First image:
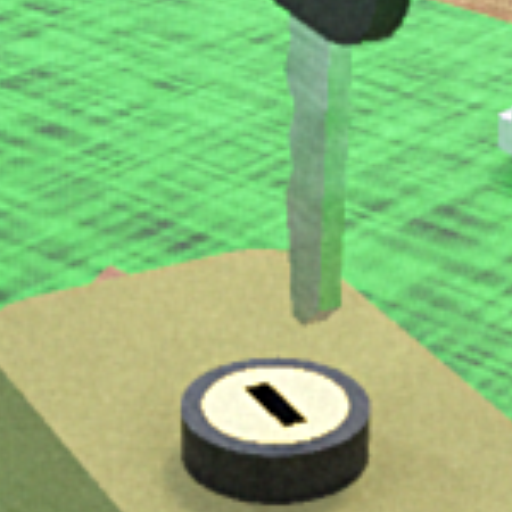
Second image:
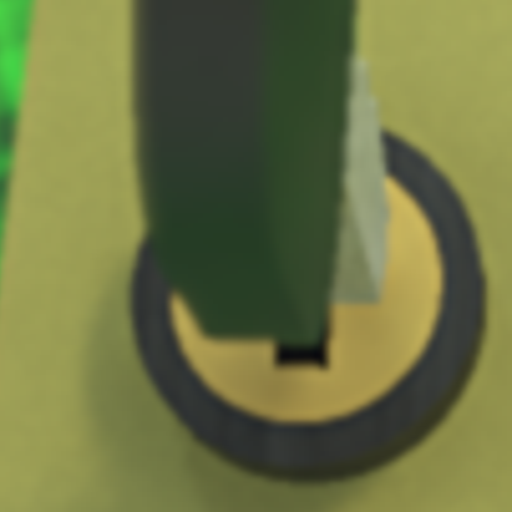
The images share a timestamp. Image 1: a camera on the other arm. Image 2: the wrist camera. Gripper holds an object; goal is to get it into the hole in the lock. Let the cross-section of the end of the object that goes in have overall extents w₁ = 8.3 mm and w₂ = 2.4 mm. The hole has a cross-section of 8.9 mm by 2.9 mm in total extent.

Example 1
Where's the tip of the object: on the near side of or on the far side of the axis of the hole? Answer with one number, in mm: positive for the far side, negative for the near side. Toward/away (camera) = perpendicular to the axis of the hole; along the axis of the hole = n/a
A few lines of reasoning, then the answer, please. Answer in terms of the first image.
The first image: tip at [307, 317], hole at [275, 404]
The second image: tip at [364, 234], hole at [306, 284]
Let g be the gap along the axis, d the offset away from the first image's camera, and s the offset to the right in the first image
s ≈ 3.1 mm
In the first image it looks 8.5 mm out along the axis: 0.86 g + 0.52 d = 8.5
In the second image it looks 3.6 mm across the axis (right is positive): 0.84 d + 0.55 s = 3.6
Solving: g = 8.5 mm, d = 2.3 mm
Answer: 2.3
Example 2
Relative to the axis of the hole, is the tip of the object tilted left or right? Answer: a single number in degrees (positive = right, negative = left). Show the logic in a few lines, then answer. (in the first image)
Tip at [307, 317]
30 mm back along its center line: [318, 24]
If it were straight, that would be at [311, 24]
The difference has a component of 6.9 px right
At about 11.12 px/mm, that's 6.9 / 11.12 = 0.6 mm
Its top leans asin(0.6 / 30) = 1° that way, so its tip points left
Answer: -1
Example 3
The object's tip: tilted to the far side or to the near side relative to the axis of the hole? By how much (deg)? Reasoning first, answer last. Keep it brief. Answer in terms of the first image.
If it were straight, the object would be seen about 61° from end-on
It's seen about 62° from end-on
Its top leans 62 - 61 = 1° to the far side, so its tip points to the near side
Answer: Near side, 1 deg
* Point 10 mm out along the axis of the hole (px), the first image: [275, 315]
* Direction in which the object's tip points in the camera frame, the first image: [-0.06, 0.84, 0.54]
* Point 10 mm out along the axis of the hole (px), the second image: [284, 236]
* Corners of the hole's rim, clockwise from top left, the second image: [285, 202], [339, 203], [329, 369], [273, 368]
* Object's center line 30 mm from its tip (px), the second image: [310, 36]
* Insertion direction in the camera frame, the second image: [-0.01, 0.44, 0.90]
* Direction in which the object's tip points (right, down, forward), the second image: [-0.03, 0.43, 0.90]
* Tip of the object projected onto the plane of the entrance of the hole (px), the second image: [378, 275]
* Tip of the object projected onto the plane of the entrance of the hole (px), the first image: [306, 393]
